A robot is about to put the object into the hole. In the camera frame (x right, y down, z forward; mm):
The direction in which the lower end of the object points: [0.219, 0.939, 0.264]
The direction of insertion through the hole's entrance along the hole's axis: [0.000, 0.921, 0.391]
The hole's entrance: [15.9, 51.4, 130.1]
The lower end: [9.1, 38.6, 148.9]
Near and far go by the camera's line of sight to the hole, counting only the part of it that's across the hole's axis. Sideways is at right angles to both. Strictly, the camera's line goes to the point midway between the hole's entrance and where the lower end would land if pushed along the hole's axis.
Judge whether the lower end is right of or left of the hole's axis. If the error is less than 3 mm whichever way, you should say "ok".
left
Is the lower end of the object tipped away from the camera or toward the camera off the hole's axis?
toward
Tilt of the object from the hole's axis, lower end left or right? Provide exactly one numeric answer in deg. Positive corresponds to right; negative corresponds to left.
13
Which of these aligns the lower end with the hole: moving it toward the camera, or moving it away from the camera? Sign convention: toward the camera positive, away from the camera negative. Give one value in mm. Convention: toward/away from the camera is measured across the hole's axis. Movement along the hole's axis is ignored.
21
